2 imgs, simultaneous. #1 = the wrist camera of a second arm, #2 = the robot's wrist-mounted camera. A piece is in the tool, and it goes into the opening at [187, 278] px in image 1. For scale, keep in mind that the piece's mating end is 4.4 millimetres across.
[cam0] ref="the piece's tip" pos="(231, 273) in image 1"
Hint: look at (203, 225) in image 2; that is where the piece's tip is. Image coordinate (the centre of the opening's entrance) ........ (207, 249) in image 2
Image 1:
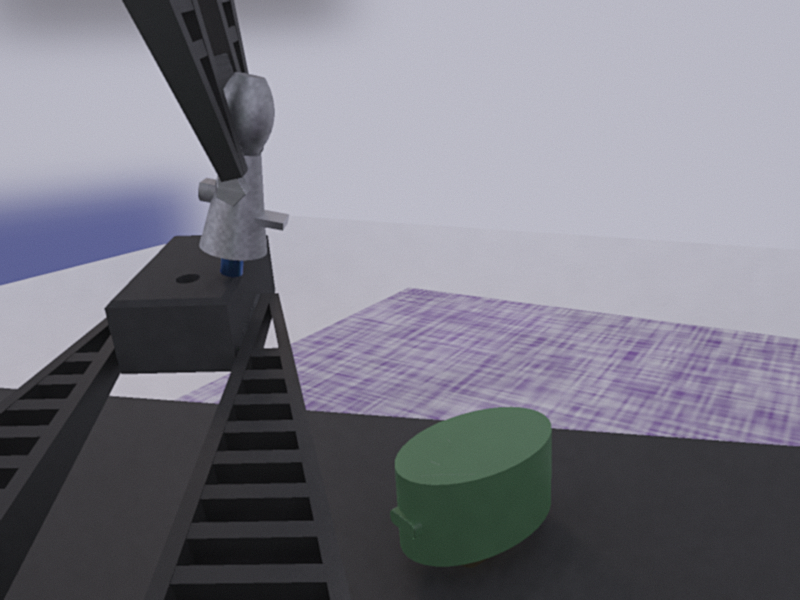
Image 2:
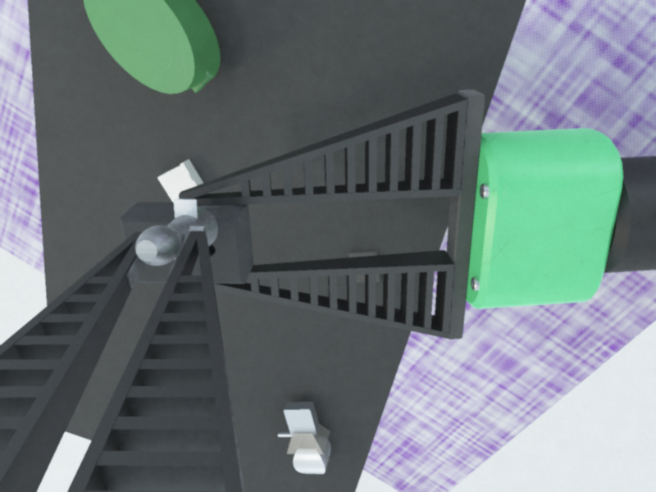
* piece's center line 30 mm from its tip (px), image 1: (245, 125)
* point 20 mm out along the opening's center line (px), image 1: (169, 183)
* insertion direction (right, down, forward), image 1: [0.04, 0.90, 0.43]
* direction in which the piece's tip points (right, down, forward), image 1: [-0.19, 0.91, 0.37]
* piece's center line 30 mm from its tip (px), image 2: (162, 243)
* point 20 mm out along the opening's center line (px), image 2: (188, 278)
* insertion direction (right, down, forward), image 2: [0.08, -0.42, 0.90]
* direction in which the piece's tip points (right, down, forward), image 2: [0.14, -0.20, 0.97]
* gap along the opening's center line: 0.9 mm
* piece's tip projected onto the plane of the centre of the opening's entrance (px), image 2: (204, 223)
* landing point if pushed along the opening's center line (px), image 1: (231, 277)
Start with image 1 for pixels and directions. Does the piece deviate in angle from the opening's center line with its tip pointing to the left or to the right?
left
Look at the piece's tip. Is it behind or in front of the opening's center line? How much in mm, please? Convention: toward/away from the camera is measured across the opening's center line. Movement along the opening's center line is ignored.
in front, 3.1 mm
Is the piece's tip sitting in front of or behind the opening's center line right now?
in front
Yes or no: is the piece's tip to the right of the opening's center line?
yes
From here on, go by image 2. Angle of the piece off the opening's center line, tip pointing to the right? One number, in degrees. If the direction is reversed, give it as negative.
3.6
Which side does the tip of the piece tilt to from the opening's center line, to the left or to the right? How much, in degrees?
right, 3.6°
